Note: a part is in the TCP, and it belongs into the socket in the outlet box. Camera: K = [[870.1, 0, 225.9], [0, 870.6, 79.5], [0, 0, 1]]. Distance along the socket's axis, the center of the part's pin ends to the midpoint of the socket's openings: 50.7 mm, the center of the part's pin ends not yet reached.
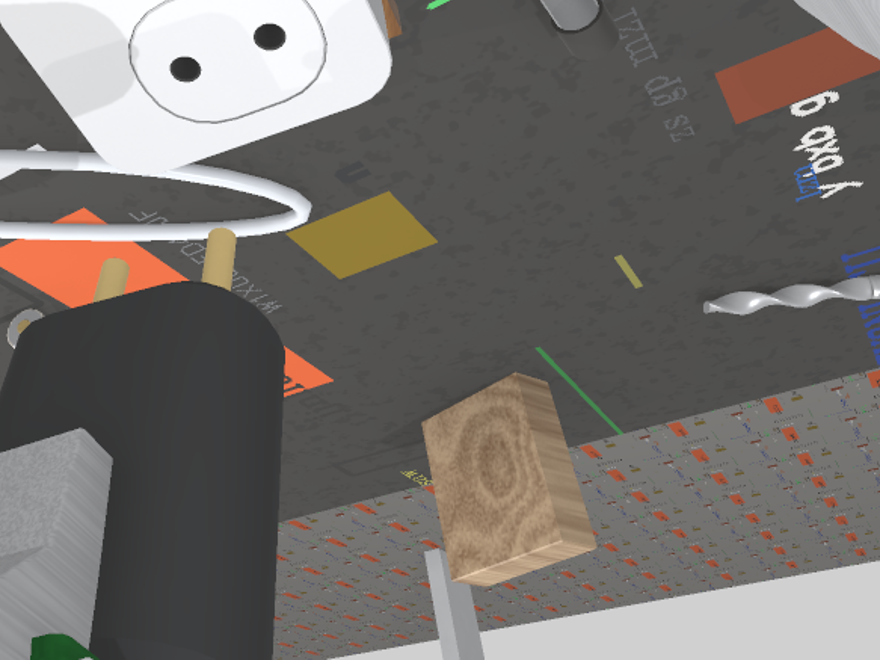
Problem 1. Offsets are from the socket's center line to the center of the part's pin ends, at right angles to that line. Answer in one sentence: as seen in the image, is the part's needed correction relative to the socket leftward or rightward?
Its needed correction is rightward.

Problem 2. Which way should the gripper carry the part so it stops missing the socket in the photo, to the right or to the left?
It should carry it to the right.

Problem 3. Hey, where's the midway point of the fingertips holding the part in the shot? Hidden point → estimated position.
(98, 538)

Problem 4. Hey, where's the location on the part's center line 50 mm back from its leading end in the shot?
(103, 590)

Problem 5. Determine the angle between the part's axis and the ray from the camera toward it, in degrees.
48 degrees

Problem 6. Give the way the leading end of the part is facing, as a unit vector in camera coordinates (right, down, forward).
[0.09, -0.59, 0.80]

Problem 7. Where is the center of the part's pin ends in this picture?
(168, 250)

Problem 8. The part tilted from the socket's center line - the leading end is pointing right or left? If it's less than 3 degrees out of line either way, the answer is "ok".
ok

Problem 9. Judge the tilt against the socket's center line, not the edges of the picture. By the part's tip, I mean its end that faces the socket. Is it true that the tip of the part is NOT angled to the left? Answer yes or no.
yes

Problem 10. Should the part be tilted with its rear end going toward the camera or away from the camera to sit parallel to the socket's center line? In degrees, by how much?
toward, 1 degree

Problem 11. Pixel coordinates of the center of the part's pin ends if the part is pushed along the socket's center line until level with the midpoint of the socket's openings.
(195, 65)

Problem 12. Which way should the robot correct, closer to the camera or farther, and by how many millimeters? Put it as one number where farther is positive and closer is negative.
-3.8 mm

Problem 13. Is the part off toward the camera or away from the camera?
away from the camera

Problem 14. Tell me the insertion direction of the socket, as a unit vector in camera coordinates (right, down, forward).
[0.06, -0.59, 0.81]

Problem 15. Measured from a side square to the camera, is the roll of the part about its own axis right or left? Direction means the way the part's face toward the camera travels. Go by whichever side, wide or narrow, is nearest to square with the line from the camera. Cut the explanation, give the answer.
left
